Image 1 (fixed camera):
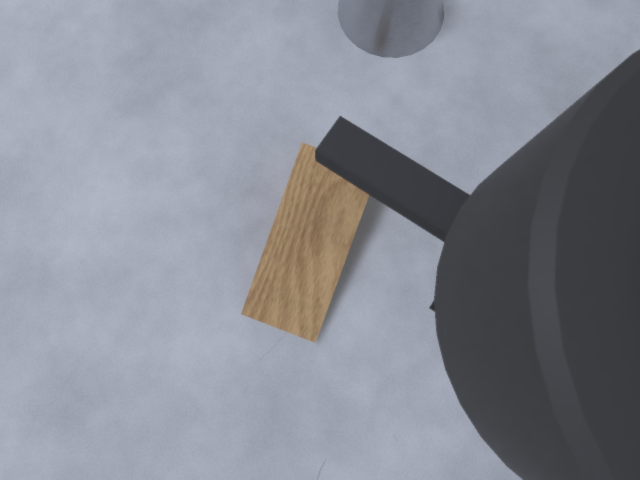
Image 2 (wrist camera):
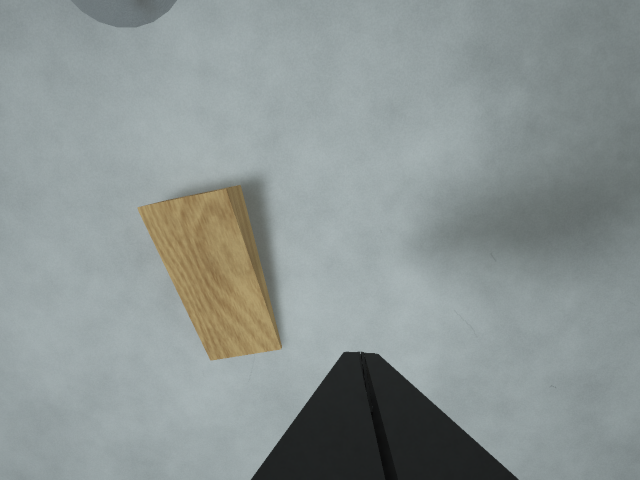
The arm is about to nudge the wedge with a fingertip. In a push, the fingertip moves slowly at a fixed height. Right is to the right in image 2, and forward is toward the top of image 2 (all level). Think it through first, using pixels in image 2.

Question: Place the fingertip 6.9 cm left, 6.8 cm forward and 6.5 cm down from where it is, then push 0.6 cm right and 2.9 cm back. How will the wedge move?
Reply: Center of mass: [214, 260]
Path: [213, 153] to [229, 211]
Looking along the push, its line passes 1.4 cm left of the center of mass.
Pushing on the left turns it clockwise.
Answer: It slides, and turns clockwise by about 15° (seen from above).
